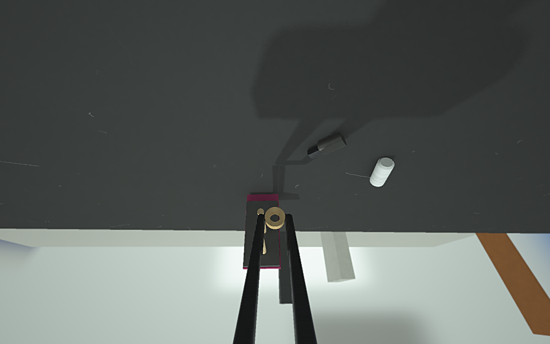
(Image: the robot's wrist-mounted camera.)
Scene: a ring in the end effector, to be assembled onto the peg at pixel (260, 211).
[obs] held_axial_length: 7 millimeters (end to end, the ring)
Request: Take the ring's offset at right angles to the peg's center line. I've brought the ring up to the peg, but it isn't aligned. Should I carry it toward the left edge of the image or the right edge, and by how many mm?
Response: The left edge, 13 mm
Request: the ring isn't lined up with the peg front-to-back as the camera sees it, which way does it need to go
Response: back, away from the camera
